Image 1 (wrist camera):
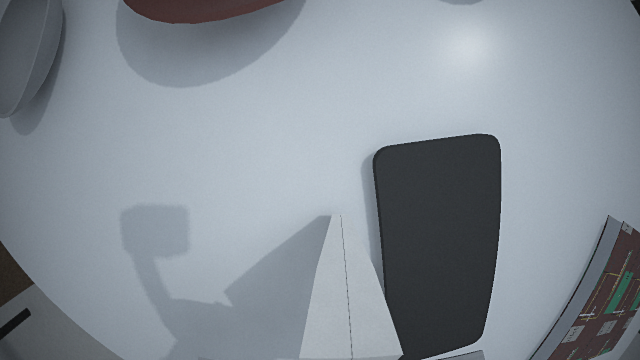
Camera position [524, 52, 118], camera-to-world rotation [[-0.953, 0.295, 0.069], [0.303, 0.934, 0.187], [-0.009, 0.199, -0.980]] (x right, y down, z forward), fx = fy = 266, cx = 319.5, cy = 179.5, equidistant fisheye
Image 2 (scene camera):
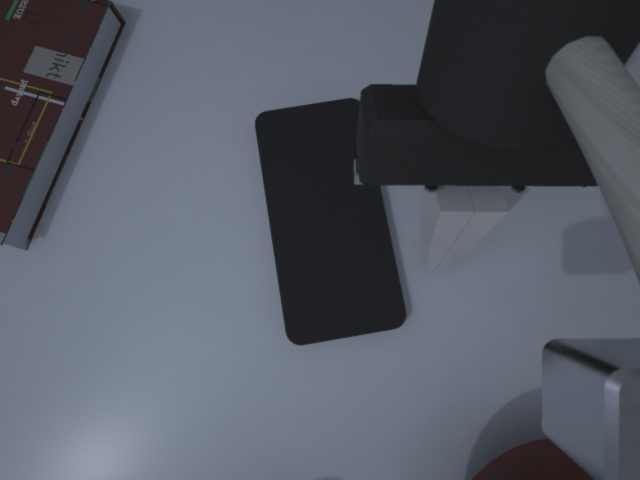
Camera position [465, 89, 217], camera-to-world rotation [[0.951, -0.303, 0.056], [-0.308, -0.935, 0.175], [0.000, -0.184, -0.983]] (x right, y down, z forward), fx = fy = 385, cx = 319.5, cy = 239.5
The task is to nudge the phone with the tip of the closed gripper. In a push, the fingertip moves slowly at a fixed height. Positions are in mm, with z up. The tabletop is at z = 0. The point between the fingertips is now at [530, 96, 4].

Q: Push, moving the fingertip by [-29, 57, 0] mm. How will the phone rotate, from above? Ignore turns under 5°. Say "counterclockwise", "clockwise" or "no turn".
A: counterclockwise

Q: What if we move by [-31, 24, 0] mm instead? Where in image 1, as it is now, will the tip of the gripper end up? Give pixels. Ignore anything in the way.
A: [412, 247]

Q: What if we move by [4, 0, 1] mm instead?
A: [331, 227]

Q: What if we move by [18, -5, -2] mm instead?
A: [298, 224]
